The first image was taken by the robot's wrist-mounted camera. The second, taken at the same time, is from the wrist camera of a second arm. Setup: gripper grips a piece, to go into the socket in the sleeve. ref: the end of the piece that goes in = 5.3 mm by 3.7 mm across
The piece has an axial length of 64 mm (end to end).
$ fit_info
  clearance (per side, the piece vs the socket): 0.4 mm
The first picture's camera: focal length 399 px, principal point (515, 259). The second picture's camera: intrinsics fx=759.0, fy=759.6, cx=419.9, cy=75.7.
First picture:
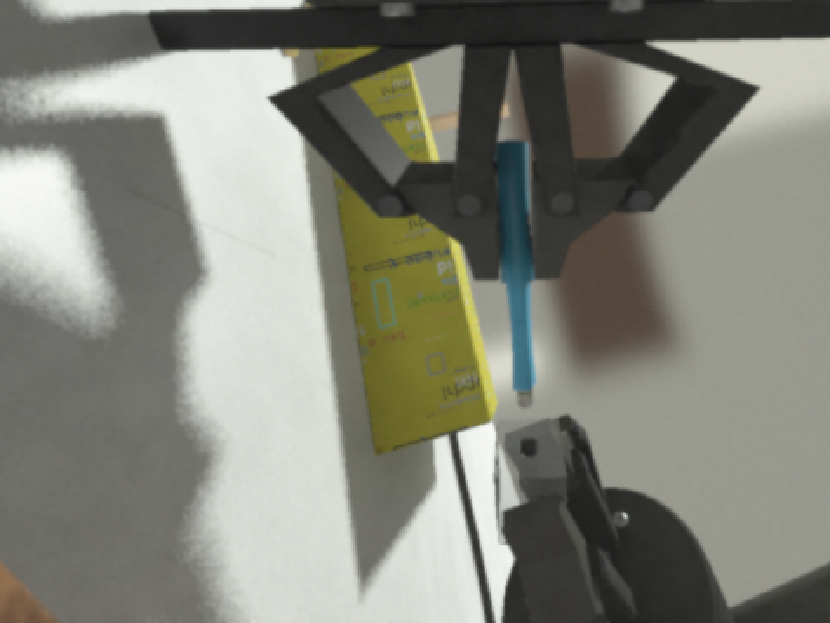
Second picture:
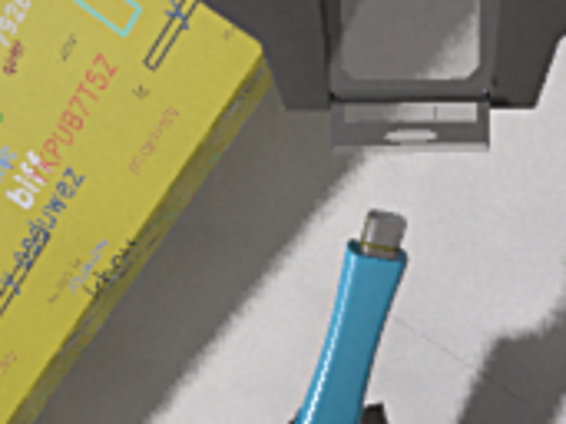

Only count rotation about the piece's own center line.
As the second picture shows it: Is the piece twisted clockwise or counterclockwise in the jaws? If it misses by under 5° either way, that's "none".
counterclockwise
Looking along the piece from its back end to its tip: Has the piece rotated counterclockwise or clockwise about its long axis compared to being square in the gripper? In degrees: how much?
13° clockwise
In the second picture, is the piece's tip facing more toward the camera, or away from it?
toward
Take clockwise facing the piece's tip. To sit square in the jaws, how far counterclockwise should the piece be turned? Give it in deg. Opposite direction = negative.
-13
